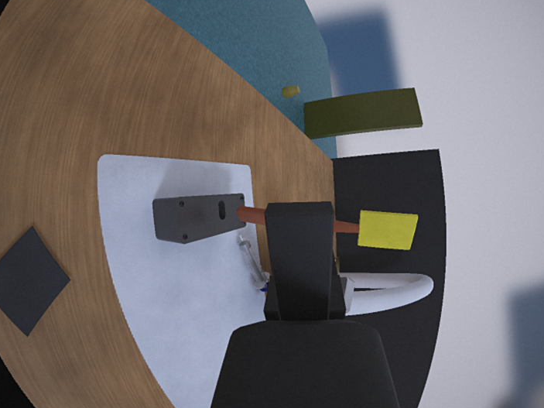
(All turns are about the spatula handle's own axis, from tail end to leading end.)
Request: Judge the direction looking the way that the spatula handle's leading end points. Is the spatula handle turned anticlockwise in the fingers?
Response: yes
